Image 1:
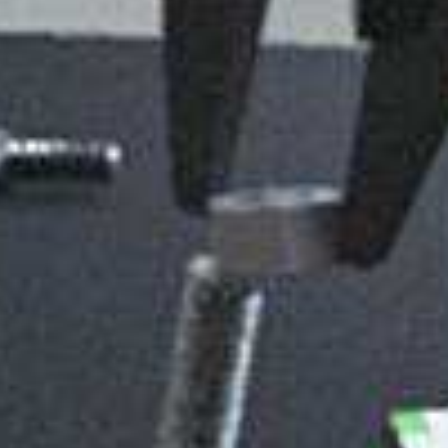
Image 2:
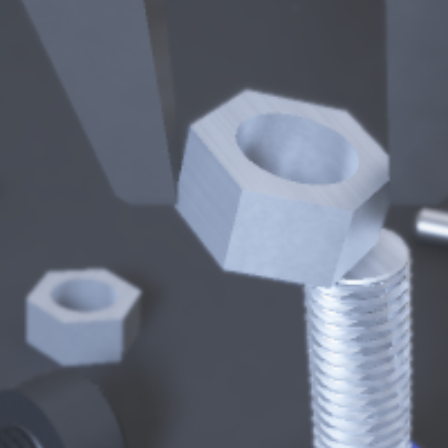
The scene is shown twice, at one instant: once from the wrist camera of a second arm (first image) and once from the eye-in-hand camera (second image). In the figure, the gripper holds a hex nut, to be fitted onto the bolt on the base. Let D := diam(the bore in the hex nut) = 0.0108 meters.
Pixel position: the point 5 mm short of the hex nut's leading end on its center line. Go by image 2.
(288, 181)

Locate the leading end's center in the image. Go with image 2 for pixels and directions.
(276, 227)

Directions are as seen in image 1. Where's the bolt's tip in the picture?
(226, 269)

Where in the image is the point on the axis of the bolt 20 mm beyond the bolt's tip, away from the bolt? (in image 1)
(253, 118)

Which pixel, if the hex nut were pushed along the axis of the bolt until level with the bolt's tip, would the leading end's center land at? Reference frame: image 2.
(278, 251)

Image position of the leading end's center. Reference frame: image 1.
(278, 265)

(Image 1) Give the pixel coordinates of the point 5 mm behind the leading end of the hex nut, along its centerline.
(275, 226)

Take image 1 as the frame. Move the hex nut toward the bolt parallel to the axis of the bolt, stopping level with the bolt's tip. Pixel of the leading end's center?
(274, 285)

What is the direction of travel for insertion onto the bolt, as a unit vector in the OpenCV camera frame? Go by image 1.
[-0.17, 0.95, 0.28]

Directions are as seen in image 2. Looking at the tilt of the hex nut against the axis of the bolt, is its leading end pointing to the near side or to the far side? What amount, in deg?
Far side, 3°

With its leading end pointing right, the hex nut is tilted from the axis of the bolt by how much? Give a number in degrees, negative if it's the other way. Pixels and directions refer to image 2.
-16

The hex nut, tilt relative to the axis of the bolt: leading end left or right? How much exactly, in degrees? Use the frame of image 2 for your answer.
Left, 16°

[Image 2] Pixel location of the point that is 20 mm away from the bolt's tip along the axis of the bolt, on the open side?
(349, 47)

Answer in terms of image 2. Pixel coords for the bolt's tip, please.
(356, 251)
